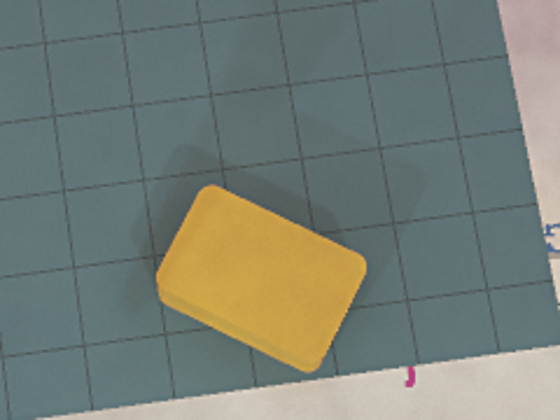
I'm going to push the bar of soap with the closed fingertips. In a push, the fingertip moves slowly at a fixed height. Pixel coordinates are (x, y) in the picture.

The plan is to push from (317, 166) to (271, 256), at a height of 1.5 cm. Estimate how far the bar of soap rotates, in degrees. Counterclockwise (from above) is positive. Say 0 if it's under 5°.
0
